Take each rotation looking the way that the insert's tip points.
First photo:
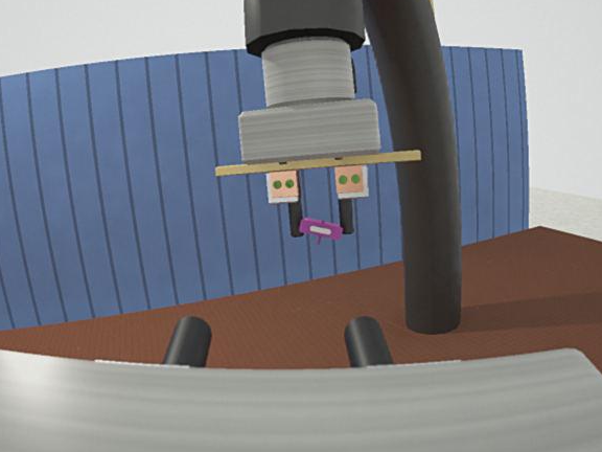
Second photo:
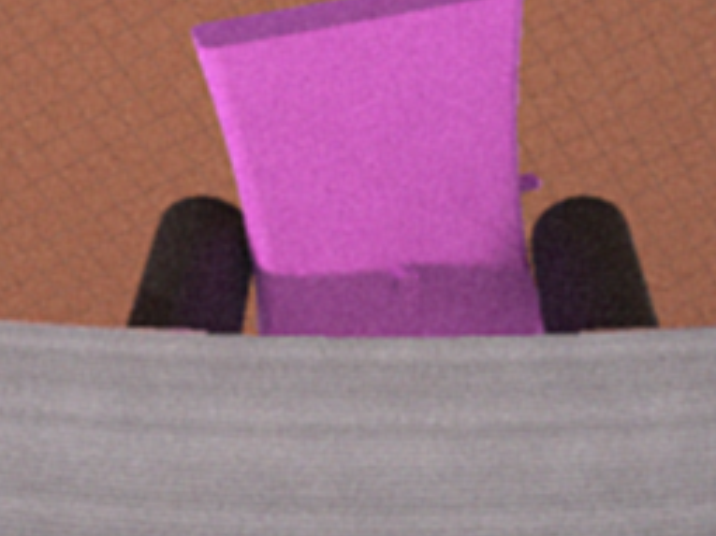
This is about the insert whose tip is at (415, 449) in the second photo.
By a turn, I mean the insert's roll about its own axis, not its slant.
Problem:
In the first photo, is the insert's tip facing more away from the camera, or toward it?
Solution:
Toward
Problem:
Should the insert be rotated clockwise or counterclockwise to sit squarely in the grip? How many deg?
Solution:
Clockwise, 16°
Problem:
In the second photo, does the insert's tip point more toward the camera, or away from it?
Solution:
Away
